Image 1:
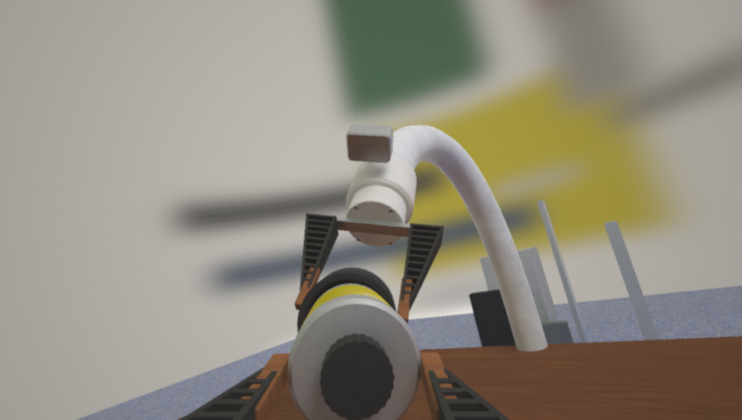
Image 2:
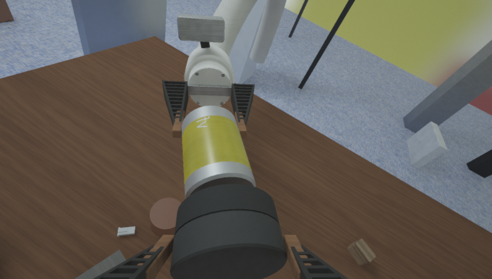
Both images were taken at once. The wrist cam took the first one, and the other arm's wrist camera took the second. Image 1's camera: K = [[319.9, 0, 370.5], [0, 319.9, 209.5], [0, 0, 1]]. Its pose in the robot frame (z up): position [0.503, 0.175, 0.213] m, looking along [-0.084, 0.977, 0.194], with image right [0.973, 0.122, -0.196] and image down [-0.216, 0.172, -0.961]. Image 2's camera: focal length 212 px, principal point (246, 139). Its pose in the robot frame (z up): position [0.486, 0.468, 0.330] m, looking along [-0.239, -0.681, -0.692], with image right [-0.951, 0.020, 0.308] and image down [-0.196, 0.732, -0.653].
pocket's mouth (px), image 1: (347, 323)
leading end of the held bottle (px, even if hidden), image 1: (350, 326)
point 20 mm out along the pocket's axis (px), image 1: (344, 332)
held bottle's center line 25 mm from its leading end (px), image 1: (351, 335)
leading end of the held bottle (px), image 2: (222, 196)
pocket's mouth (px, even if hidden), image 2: (227, 212)
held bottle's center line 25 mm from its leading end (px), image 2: (217, 170)
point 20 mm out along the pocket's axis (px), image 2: (225, 189)
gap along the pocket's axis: 12.7 mm
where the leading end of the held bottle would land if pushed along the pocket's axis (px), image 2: (223, 211)
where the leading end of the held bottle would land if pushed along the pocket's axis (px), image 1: (351, 321)
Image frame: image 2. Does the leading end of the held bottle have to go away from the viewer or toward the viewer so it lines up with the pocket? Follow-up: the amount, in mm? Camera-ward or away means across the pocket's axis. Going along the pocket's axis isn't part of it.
2.1 mm away
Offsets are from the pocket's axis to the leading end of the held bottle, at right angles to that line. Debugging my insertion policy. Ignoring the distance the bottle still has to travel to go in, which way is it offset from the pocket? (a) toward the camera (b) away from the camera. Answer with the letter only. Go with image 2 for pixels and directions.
a
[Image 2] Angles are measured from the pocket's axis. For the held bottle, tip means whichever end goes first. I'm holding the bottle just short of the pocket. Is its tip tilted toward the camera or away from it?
Away from the camera.
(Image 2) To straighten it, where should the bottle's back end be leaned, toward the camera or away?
It should be leaned away from the camera.
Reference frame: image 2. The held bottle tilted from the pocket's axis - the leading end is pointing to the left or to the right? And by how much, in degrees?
7° right
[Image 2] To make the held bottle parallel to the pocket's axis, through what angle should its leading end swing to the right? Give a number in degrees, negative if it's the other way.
-7
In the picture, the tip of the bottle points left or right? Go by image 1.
left
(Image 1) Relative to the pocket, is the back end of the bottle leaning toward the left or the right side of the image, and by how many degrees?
Toward the right side, 5 degrees
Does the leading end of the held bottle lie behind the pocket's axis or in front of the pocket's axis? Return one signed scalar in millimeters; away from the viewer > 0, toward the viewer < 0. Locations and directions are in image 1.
-2.7
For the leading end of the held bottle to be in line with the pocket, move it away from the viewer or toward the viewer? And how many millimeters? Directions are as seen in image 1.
2.7 mm away
